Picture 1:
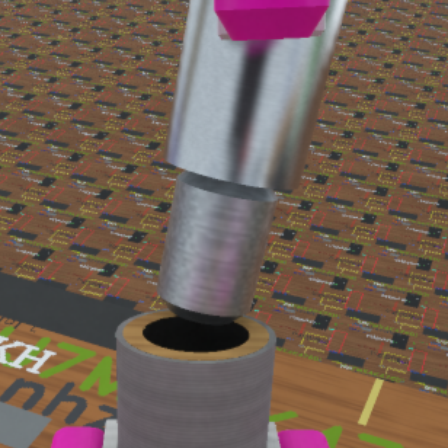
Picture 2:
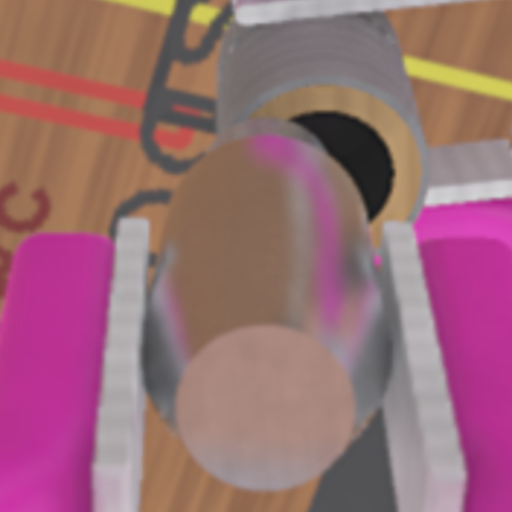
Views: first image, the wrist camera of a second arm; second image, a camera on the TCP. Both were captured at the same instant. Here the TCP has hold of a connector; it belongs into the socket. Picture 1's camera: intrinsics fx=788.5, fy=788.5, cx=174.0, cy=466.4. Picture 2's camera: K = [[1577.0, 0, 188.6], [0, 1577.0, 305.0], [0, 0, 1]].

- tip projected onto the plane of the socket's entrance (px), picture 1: [200, 319]
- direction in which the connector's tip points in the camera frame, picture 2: [0.05, -0.33, 0.94]
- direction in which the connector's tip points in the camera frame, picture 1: [-0.19, 0.86, 0.48]
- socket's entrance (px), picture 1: [196, 333]
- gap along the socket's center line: 1 mm
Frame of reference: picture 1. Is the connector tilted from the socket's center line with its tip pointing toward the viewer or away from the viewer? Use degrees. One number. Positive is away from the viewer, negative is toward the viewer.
-1
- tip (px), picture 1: [200, 312]
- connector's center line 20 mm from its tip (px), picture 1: [246, 102]
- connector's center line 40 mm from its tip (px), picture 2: [265, 388]
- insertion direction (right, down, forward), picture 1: [-0.02, 0.87, 0.49]
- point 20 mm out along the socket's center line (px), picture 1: [203, 111]
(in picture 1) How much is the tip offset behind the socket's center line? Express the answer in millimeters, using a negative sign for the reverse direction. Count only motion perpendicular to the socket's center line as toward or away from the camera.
4
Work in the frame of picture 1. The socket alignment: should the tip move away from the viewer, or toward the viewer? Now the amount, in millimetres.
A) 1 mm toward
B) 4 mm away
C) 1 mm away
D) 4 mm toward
D
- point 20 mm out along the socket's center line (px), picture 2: [339, 310]
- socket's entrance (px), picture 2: [322, 177]
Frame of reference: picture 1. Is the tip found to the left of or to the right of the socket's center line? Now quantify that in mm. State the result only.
0 mm
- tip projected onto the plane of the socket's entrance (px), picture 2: [265, 174]
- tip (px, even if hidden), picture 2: [265, 178]
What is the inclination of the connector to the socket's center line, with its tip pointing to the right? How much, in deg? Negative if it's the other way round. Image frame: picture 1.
-10
